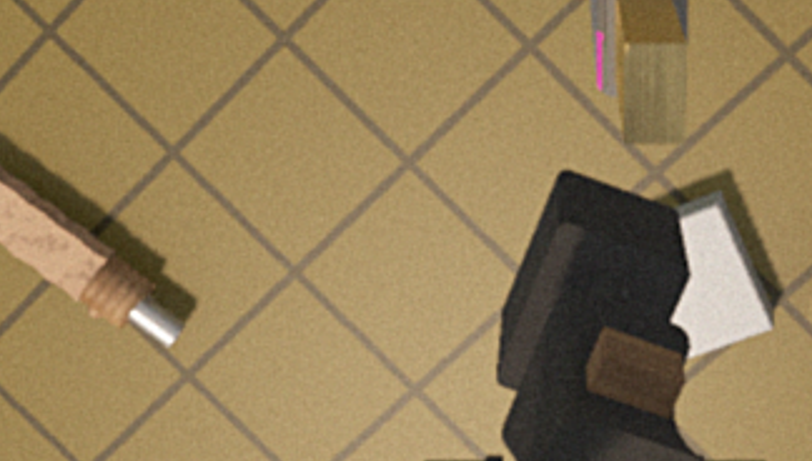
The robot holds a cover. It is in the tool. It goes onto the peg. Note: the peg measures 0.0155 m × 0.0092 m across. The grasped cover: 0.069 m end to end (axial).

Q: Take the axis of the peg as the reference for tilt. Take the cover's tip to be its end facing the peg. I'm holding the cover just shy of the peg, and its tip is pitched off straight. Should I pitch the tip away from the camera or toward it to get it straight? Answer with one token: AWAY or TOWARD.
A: AWAY

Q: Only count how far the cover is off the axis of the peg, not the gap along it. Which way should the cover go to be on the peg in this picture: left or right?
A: right

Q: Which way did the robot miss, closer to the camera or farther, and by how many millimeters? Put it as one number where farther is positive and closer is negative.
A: +21.1 mm

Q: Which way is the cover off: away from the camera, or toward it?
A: away

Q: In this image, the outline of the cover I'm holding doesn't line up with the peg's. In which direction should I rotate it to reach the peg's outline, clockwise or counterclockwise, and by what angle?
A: Counterclockwise, 21°.
